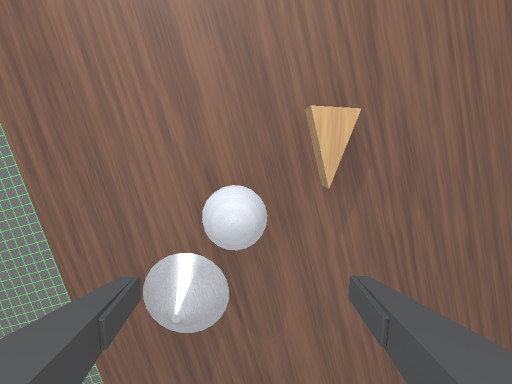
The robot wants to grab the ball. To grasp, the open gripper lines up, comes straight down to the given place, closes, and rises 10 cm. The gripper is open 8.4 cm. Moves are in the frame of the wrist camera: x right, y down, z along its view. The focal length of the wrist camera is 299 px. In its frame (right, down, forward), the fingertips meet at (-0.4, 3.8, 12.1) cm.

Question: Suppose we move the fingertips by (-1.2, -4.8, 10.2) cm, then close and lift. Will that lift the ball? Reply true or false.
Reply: false
